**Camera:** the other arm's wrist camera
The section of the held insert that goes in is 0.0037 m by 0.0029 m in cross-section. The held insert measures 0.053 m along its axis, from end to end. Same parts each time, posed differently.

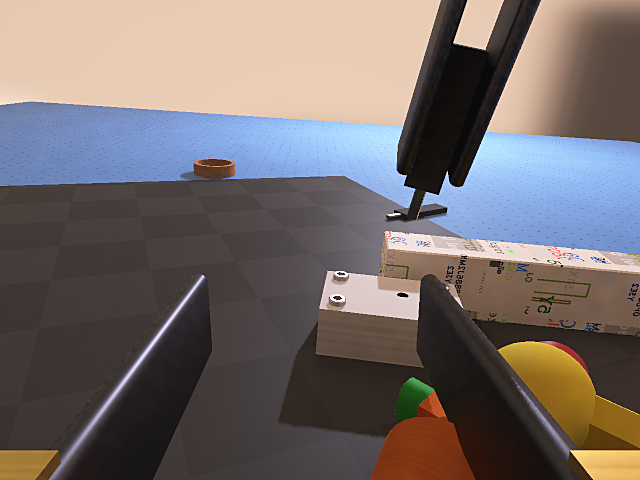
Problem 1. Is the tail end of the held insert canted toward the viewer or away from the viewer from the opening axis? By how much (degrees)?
8 deg toward
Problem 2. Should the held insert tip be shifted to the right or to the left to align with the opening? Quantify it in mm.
1.0 mm right
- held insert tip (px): (411, 217)
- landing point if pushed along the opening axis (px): (400, 295)

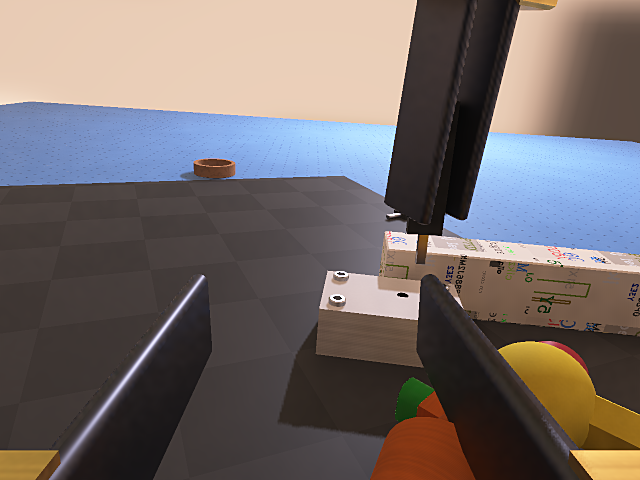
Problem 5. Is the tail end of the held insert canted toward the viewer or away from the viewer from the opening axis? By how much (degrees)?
1 deg away
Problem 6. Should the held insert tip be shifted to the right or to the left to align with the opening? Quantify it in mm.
4.1 mm left
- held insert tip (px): (420, 263)
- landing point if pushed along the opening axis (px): (414, 297)

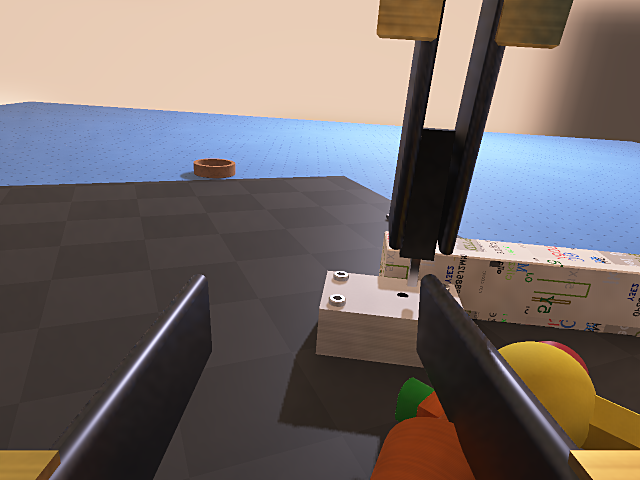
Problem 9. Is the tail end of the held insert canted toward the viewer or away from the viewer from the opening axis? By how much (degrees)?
0 deg
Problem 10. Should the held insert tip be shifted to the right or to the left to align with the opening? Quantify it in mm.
2.5 mm left
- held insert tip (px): (411, 285)
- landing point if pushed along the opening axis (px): (409, 298)

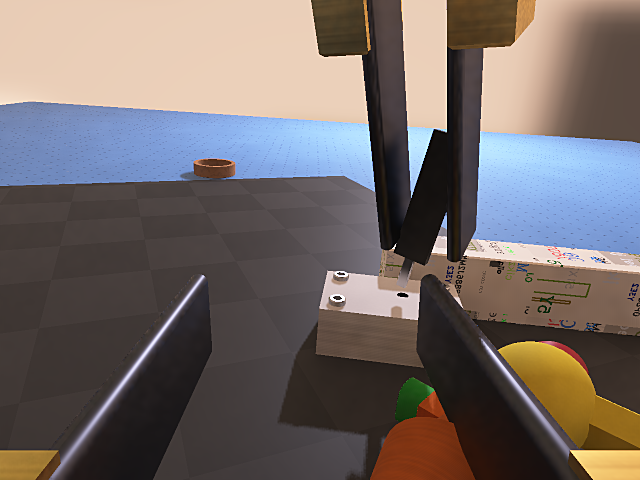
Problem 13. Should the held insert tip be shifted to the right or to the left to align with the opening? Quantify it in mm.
1.1 mm right
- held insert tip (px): (401, 285)
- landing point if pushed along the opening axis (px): (399, 297)

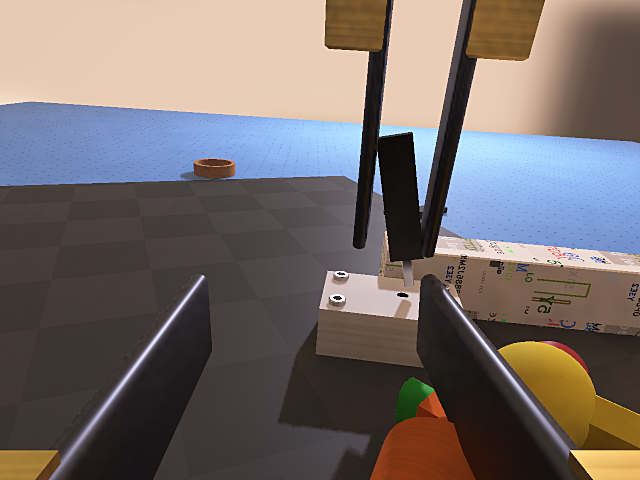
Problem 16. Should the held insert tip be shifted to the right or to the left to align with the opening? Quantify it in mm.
1.7 mm left
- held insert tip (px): (409, 285)
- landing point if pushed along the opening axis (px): (408, 294)

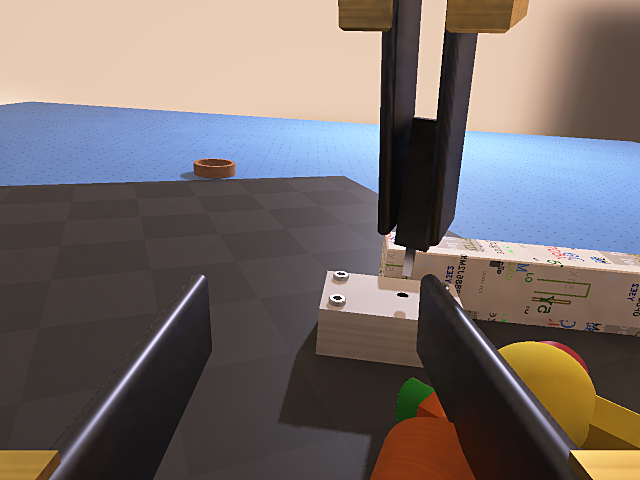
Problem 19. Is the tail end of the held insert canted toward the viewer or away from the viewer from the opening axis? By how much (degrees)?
1 deg toward
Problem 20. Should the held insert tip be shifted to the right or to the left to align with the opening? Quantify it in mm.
0.3 mm left
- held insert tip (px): (406, 274)
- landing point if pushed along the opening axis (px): (403, 294)
